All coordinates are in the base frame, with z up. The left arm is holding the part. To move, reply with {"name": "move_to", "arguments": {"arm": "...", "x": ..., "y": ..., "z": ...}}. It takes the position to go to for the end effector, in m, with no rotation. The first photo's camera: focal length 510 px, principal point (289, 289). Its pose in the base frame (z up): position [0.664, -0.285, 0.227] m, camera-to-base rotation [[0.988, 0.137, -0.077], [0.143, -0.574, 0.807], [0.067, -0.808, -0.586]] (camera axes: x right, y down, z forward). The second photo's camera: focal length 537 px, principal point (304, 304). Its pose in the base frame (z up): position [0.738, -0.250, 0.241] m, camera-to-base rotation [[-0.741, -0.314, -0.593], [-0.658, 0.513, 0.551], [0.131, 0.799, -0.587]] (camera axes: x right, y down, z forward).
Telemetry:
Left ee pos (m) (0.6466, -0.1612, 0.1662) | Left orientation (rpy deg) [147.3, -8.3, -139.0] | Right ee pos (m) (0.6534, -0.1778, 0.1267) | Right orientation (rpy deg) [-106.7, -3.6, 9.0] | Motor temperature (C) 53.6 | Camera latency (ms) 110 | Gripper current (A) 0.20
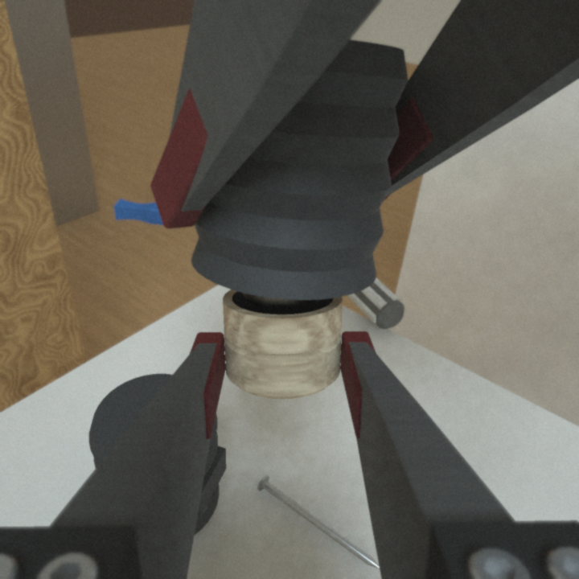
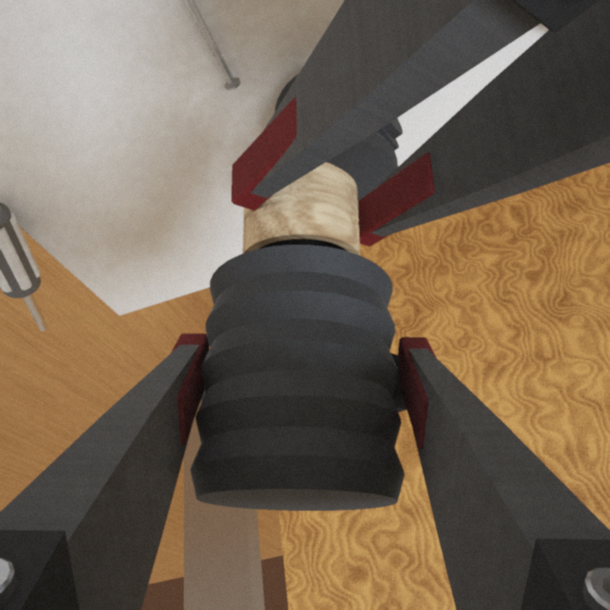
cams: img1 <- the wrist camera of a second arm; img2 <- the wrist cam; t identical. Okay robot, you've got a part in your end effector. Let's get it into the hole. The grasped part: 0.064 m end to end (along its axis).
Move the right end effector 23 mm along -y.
{"name": "move_to", "arguments": {"arm": "right", "x": 0.6534, "y": -0.2008, "z": 0.1267}}
